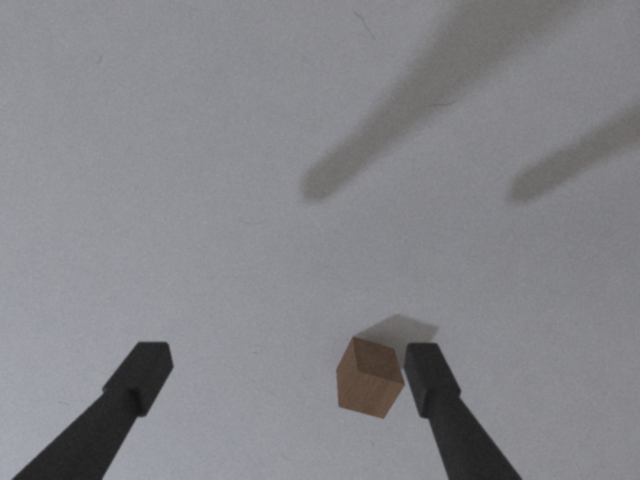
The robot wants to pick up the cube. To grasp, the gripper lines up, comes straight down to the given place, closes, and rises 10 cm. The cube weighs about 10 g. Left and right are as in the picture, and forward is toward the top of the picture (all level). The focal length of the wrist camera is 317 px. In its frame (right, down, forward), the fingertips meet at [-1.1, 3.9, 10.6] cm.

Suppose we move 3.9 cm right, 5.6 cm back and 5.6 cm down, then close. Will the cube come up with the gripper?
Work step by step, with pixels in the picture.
Open fingertips: [300, 361] and [437, 362]
Their height above the table: 0.5 cm
Way in: clear.
The fingers overlap it by 2.1 cm from their tips.
Width at the pads: 3.0 cm
Once gripped, the pads press on it about 10° from head-on.
Weight: about 10 g
Center of mass: [367, 376], 0.3 cm horizontally from the middle of where it's gripped
The pads can hold that.
Answer: Yes.

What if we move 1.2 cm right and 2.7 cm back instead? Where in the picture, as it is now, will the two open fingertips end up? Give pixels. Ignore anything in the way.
[218, 413] and [429, 414]
